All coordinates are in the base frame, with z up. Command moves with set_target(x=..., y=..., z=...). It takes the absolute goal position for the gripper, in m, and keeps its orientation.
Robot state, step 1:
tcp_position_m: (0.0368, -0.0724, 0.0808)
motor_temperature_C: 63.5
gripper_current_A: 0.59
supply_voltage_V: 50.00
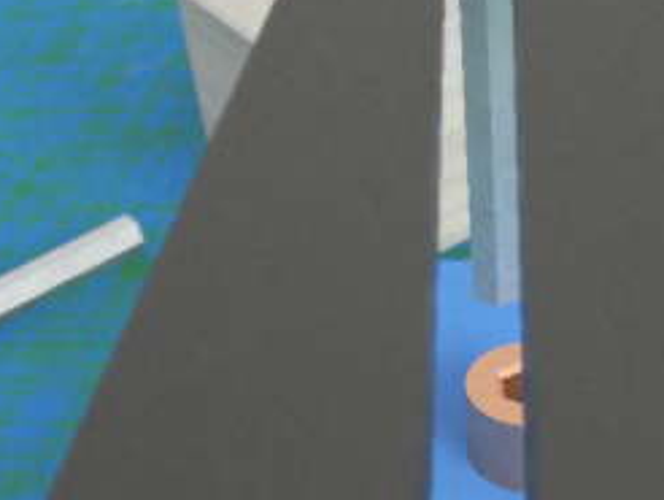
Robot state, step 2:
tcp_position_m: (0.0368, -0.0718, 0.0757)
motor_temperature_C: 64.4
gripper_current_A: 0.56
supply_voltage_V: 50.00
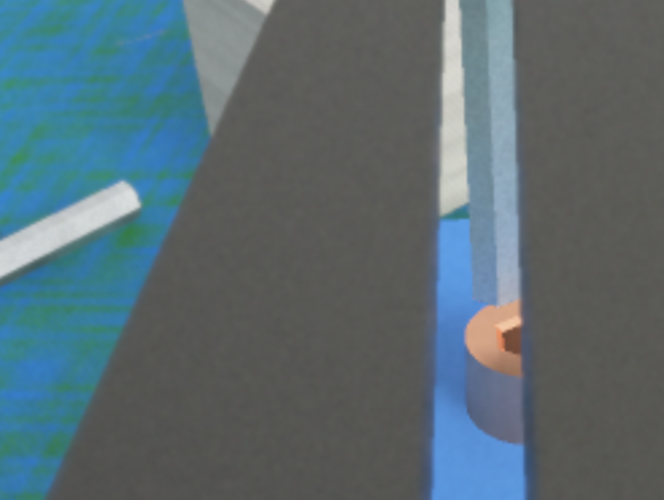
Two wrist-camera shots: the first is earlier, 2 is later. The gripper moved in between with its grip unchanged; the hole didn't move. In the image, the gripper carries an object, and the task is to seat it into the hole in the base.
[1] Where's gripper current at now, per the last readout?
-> 0.56 A
